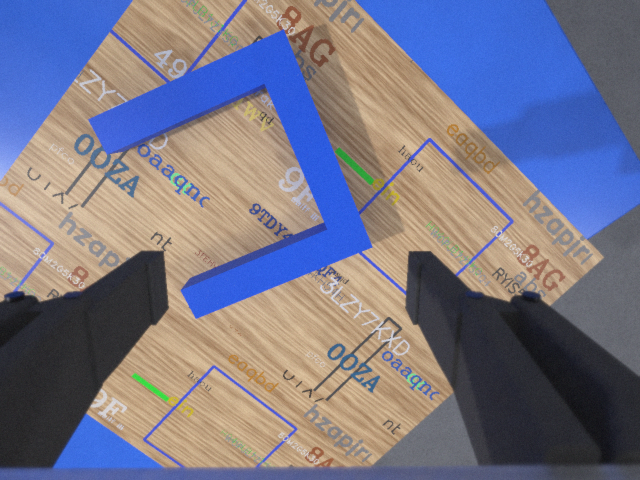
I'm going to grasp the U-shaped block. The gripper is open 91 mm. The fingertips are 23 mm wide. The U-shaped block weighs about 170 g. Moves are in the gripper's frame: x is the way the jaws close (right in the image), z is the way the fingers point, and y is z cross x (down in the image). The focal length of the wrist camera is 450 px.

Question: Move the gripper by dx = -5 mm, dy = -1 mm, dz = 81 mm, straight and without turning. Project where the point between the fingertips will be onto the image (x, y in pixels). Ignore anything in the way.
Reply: (287, 227)

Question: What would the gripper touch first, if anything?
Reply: Nothing
